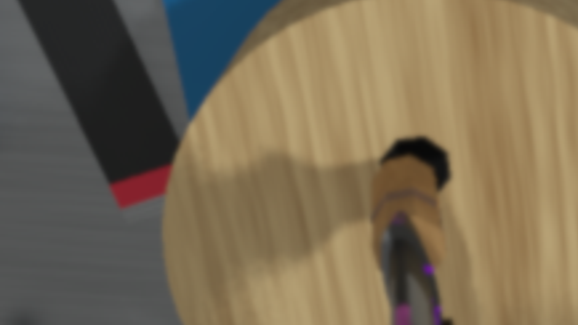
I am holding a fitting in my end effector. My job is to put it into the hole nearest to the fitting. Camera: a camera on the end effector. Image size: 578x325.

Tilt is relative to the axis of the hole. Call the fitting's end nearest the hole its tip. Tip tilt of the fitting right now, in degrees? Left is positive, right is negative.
+5°
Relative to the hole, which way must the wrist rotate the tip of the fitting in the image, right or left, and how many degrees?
Right, 5 degrees
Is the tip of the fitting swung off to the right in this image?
No.
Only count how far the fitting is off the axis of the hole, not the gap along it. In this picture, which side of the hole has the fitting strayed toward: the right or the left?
It has strayed toward the left.
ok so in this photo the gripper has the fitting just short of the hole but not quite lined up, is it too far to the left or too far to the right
too far to the left
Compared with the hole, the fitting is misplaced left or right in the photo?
Left
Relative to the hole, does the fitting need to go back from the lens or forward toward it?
Forward toward the lens, 3 mm.
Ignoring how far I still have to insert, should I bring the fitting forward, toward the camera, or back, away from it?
I should bring it forward.
